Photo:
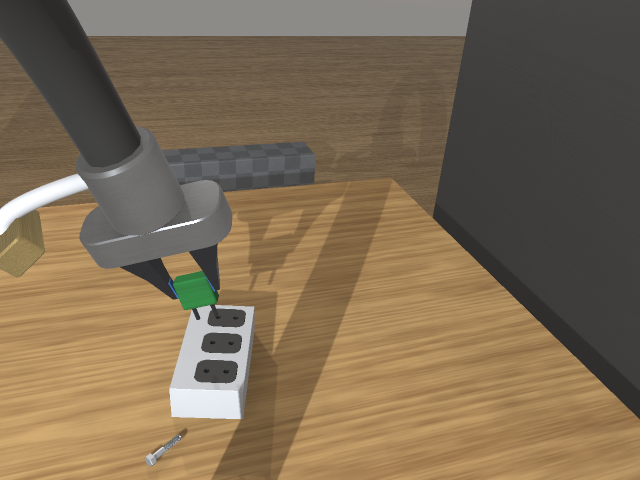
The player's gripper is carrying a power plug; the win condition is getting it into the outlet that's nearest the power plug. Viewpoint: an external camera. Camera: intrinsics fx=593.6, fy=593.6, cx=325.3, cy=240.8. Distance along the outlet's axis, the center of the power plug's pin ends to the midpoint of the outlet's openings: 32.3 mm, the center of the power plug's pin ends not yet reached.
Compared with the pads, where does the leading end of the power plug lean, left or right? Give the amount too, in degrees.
0 degrees

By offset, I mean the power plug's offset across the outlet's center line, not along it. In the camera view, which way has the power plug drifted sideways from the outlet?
To the left

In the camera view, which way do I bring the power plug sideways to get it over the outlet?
To the right

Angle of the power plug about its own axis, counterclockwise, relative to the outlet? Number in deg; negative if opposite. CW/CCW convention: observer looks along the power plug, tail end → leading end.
0

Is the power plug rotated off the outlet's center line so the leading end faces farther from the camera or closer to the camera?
Closer

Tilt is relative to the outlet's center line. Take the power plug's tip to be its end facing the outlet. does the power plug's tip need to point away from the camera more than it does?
yes

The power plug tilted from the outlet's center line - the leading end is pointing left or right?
Right

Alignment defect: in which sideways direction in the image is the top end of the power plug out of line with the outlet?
Left
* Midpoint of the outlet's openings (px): [221, 342]
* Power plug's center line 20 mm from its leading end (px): [200, 301]
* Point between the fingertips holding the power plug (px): [197, 292]
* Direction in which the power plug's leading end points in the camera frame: [0.23, 0.85, 0.47]
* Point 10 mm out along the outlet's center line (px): [221, 335]
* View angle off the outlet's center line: 50 degrees
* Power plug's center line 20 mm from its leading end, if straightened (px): [206, 301]
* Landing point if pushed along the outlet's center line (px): [208, 342]
